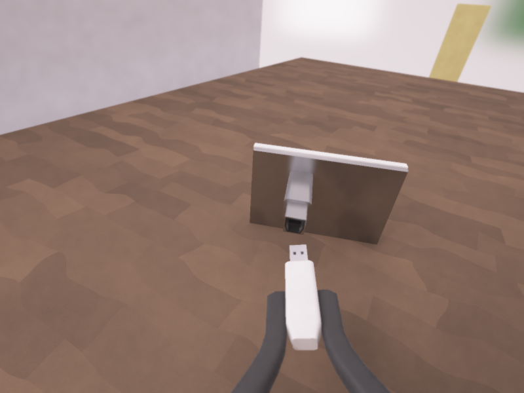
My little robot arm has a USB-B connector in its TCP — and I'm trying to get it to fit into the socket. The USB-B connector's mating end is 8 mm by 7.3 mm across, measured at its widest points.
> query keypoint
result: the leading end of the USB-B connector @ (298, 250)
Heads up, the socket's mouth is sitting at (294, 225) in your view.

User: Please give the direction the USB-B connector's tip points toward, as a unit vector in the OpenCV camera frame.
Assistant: [0.06, -0.55, 0.83]
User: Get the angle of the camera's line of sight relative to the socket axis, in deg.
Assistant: 40 degrees
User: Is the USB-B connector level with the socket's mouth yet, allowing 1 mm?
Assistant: no
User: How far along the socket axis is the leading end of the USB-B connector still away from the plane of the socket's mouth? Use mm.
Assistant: 11.8 mm
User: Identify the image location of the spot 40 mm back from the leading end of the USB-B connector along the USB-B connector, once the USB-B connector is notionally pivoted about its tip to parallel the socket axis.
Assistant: (290, 327)
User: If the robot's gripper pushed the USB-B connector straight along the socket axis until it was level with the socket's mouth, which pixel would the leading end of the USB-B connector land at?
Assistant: (299, 234)
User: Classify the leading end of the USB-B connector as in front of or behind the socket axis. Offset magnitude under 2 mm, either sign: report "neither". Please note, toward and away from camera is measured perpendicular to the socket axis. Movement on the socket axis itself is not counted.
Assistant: behind
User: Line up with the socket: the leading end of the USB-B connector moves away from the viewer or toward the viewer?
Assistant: toward
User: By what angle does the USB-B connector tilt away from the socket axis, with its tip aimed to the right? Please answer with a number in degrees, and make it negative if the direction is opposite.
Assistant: -7
